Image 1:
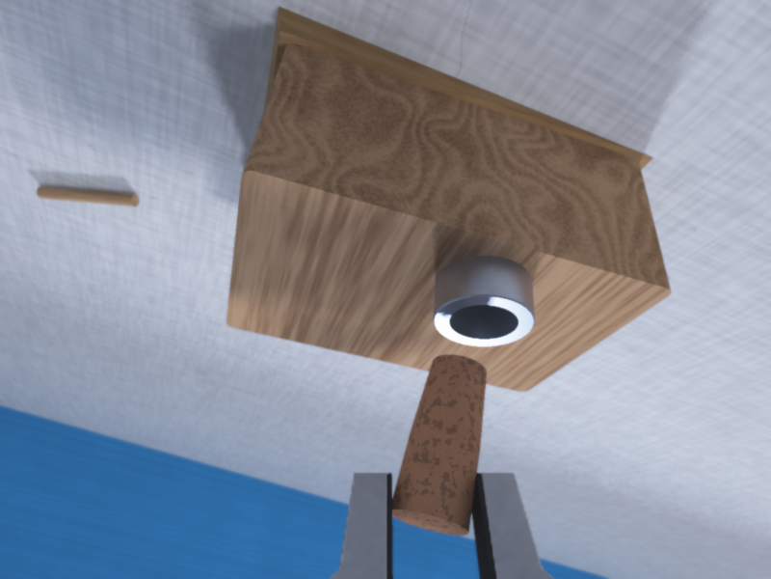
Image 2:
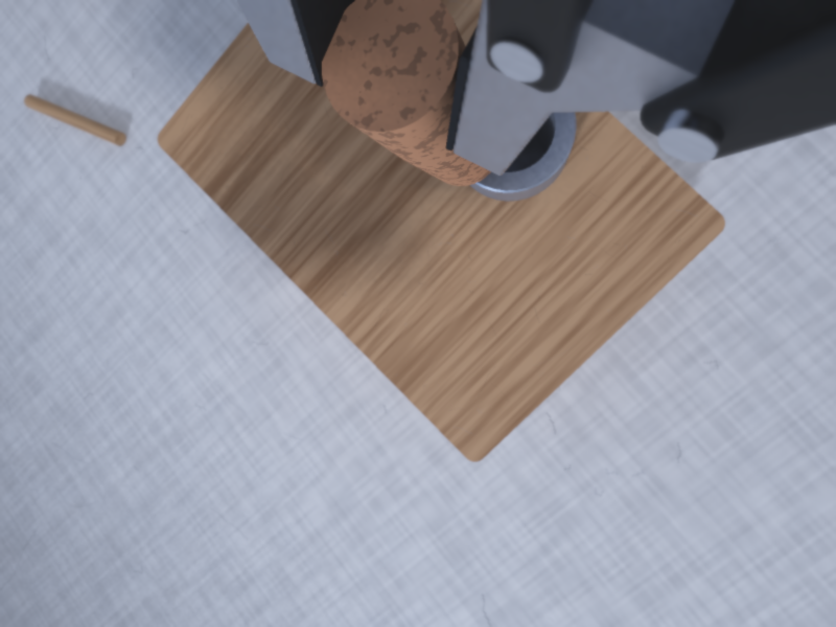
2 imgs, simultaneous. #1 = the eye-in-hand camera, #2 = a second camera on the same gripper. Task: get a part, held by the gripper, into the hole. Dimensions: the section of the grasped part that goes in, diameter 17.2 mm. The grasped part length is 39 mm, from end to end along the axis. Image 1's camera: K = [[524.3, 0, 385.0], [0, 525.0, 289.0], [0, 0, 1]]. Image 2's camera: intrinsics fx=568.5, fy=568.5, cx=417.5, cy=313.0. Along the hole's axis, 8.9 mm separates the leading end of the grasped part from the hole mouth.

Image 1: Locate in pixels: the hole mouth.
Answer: (483, 323)
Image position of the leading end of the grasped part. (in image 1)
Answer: (459, 368)
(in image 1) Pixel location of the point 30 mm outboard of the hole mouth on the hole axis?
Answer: (484, 438)
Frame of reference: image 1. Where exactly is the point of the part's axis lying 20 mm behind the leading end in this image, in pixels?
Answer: (444, 441)
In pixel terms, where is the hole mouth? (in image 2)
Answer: (510, 127)
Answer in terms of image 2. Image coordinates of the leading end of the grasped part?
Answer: (463, 147)
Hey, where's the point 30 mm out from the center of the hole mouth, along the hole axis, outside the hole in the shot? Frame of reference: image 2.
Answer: (507, 73)
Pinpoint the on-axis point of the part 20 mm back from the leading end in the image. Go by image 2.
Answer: (432, 110)
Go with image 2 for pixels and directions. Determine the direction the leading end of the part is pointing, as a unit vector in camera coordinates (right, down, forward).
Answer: [0.32, 0.01, 0.95]
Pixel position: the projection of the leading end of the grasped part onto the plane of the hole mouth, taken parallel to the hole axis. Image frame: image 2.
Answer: (467, 158)
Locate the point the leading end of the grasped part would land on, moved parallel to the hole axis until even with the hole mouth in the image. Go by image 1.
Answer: (459, 338)
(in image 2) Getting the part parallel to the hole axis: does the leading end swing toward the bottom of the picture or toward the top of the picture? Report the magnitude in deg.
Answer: 3° up
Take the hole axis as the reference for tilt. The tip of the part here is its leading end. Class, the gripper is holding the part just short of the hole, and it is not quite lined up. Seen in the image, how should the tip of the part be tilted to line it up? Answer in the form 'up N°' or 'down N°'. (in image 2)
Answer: up 3°
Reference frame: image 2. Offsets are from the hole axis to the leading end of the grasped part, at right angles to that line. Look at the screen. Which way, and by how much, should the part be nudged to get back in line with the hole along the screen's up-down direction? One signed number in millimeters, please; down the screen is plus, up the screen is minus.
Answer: -6 mm
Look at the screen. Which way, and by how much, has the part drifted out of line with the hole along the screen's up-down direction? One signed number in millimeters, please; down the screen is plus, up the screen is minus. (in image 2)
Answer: +6 mm
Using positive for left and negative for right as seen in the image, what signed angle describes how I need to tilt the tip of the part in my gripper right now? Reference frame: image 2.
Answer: 9°
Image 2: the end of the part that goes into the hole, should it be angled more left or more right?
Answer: left
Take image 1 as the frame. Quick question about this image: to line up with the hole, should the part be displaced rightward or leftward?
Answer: It should be displaced rightward.
